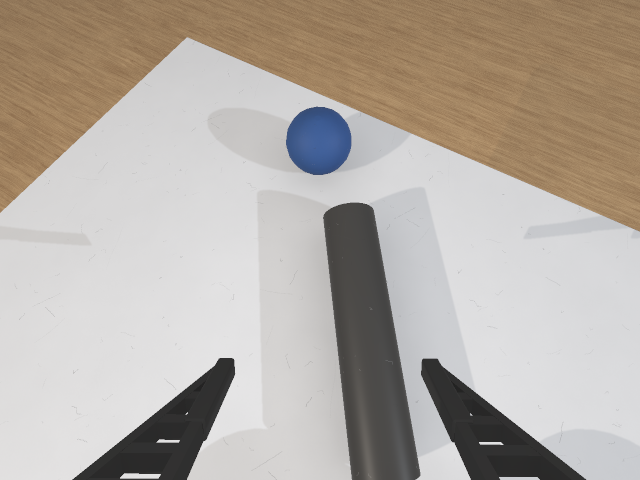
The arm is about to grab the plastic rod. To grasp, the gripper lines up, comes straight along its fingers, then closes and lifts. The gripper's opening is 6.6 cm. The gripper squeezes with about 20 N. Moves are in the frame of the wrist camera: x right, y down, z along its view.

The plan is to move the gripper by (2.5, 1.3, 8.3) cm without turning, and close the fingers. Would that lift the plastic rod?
No.

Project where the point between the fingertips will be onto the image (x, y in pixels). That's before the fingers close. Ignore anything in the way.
(366, 335)
